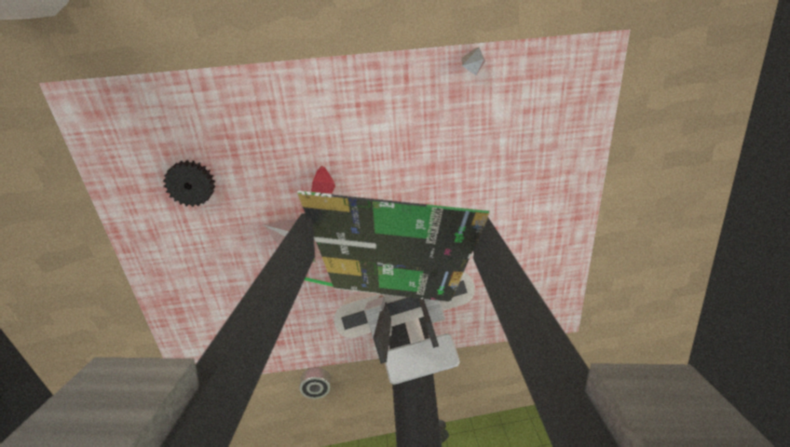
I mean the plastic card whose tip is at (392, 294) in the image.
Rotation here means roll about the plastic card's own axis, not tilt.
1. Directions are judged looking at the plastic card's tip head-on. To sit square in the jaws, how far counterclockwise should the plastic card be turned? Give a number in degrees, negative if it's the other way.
-6
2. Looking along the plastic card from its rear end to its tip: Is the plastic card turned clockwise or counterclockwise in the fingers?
Clockwise
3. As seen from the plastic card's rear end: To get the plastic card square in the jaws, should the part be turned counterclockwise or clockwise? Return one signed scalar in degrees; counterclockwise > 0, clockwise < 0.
6
